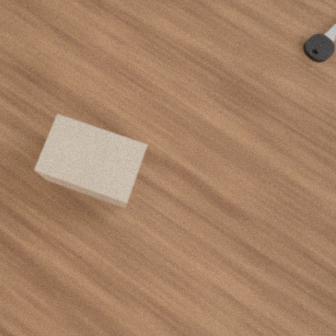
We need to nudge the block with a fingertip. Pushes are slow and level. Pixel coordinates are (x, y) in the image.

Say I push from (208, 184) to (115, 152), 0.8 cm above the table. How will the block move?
It slides, and turns counterclockwise by about 25° (seen from above).
